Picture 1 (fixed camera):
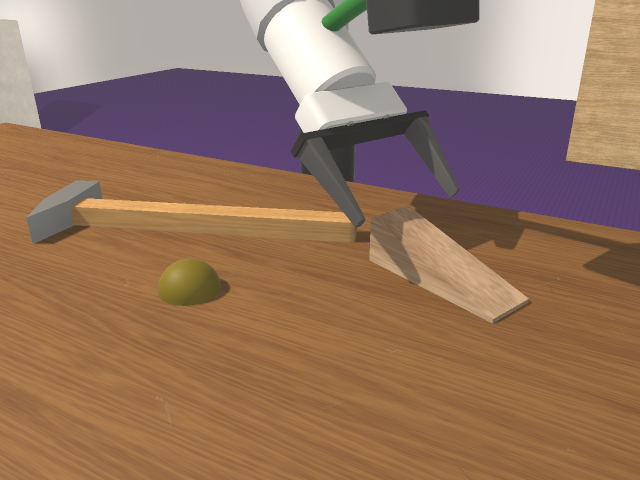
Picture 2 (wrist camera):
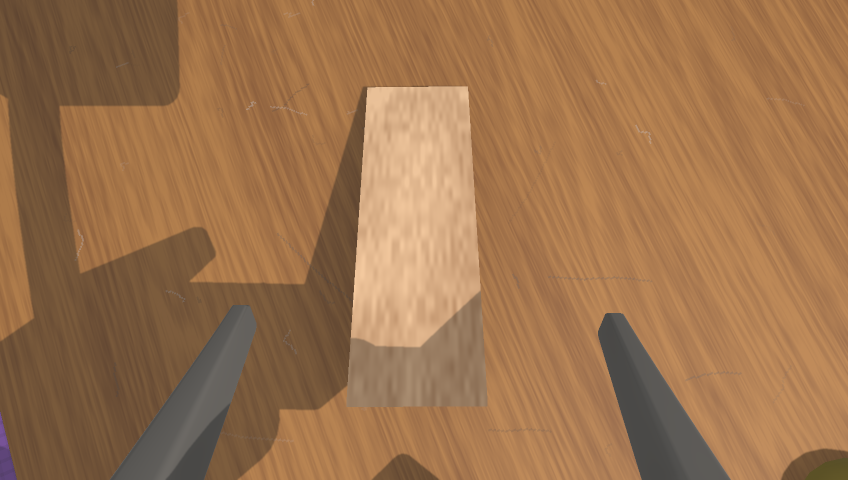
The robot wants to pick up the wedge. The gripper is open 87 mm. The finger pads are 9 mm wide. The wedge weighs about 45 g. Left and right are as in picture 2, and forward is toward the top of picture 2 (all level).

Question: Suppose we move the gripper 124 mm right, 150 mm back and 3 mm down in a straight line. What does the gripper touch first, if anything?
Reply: Nothing
